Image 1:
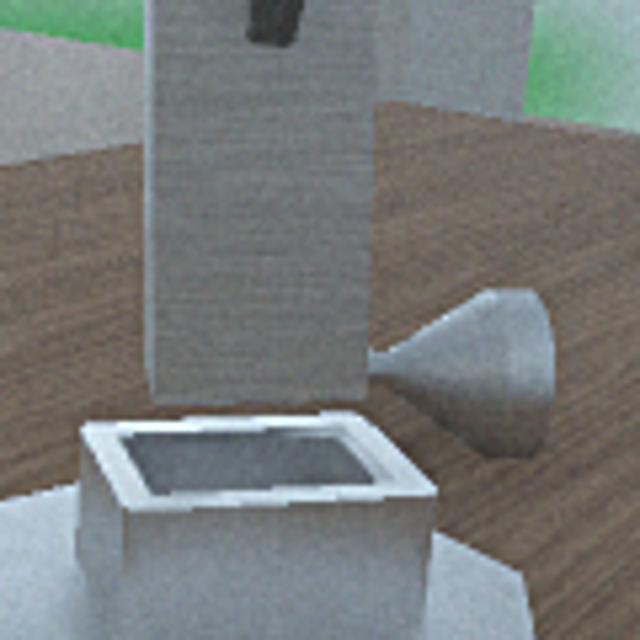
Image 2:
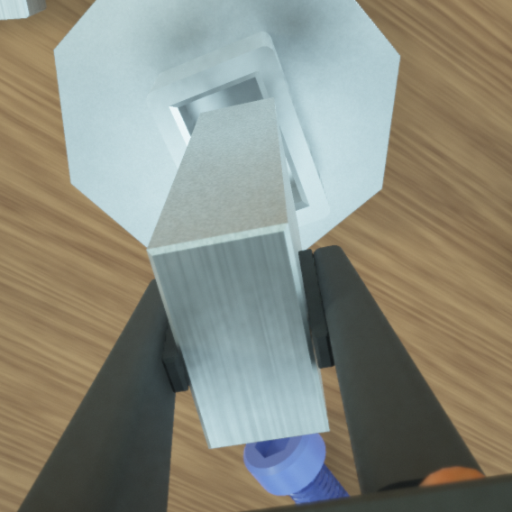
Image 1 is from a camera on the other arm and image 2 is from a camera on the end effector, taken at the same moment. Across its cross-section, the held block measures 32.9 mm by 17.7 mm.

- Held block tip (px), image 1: (252, 384)
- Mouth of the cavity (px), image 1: (253, 457)
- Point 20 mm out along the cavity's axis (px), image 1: (262, 336)
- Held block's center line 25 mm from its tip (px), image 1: (253, 231)
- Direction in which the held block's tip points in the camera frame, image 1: [0.00, 0.98, 0.20]
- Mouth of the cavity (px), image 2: (242, 158)
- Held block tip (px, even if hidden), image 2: (251, 169)
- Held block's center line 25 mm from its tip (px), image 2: (249, 206)
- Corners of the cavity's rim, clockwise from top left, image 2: (176, 109), (255, 78), (302, 203), (230, 228)
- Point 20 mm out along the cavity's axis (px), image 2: (241, 187)
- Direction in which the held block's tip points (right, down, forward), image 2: [0.03, -0.43, 0.90]
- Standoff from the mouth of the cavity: 11.3 mm
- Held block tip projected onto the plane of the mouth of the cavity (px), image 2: (250, 154)
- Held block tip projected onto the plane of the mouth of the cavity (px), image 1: (247, 451)
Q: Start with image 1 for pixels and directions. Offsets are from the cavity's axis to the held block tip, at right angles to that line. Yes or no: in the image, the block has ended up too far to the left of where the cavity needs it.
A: Yes
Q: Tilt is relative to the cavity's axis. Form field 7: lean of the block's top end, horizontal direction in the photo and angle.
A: Left, 3°
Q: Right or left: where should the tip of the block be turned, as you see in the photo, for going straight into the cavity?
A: left
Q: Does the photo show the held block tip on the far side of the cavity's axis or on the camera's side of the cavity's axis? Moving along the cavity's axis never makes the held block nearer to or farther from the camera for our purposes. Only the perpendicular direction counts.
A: Far side
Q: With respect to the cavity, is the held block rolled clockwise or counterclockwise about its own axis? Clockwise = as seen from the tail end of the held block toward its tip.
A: Clockwise
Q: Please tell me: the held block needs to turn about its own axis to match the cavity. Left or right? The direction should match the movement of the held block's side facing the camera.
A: Right
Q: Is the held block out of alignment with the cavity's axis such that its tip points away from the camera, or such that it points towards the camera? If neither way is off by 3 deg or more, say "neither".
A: neither
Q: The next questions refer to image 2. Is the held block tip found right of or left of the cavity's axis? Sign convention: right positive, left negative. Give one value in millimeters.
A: +2.3
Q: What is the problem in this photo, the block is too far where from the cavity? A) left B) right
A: B
